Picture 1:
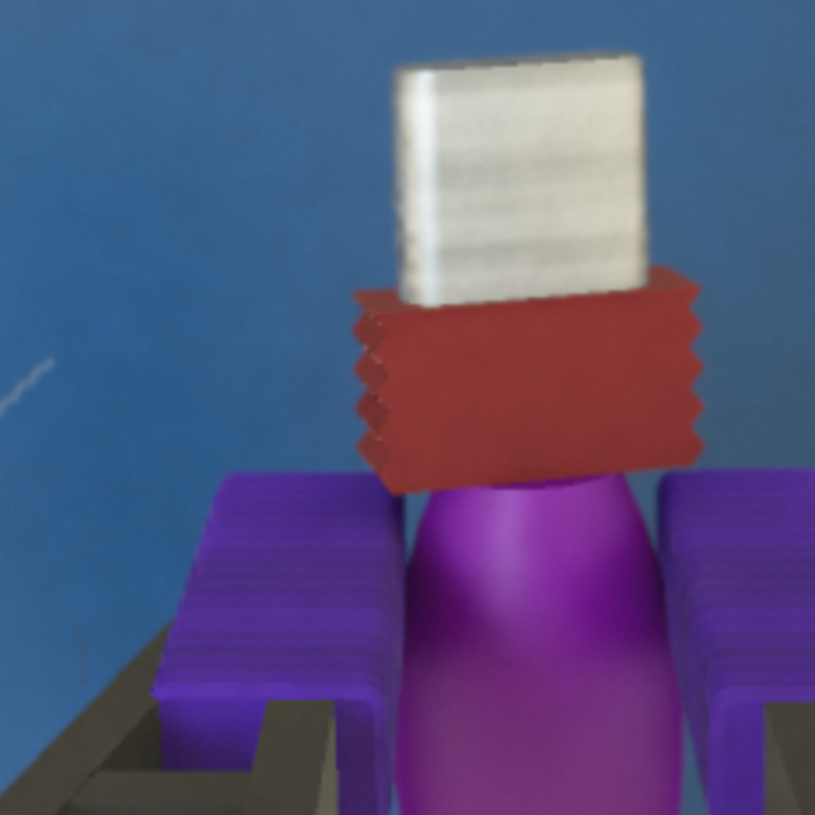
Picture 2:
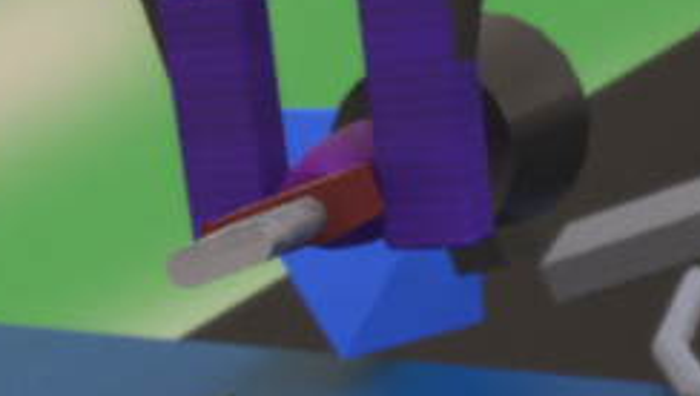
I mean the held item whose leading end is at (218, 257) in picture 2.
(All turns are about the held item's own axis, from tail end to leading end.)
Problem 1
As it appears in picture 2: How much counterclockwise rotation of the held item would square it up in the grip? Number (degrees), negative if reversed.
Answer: -15

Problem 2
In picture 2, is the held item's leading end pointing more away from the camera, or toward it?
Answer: Toward

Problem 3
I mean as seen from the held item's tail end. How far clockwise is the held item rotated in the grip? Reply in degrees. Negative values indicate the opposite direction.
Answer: 15
